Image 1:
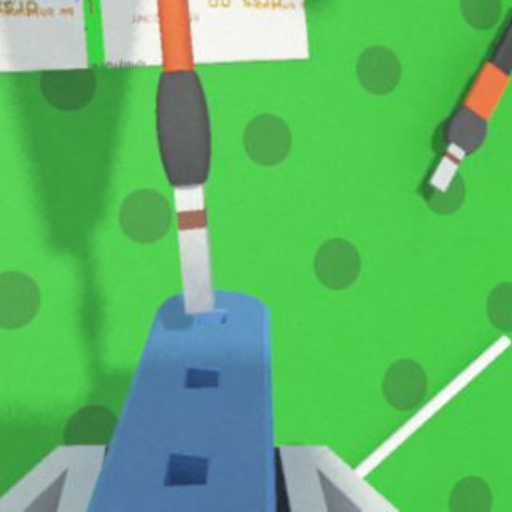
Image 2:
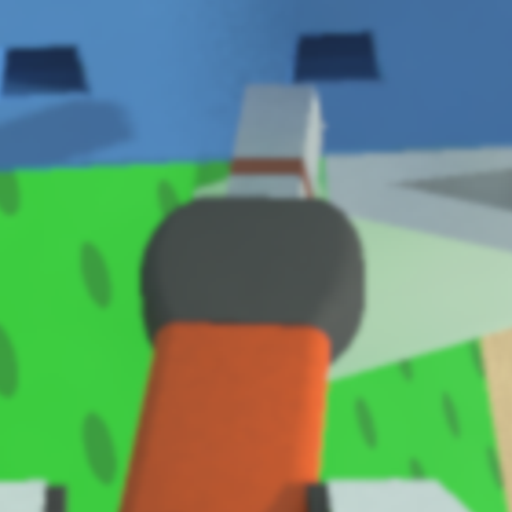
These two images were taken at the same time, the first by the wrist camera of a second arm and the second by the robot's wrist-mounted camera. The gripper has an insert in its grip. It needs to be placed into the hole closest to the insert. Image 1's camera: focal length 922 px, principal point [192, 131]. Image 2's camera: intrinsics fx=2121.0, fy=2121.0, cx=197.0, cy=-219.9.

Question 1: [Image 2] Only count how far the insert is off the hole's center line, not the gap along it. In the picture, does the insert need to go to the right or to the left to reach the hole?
It needs to go to the right.
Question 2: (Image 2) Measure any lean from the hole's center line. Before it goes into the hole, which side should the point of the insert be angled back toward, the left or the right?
It should be angled back toward the left.
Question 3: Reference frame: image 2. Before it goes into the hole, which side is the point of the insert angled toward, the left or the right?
It's angled toward the right.
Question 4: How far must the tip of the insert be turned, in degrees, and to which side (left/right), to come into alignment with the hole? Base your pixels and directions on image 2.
8 degrees, left
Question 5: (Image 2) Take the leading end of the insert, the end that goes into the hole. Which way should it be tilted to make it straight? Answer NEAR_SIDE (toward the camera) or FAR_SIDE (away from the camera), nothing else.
FAR_SIDE
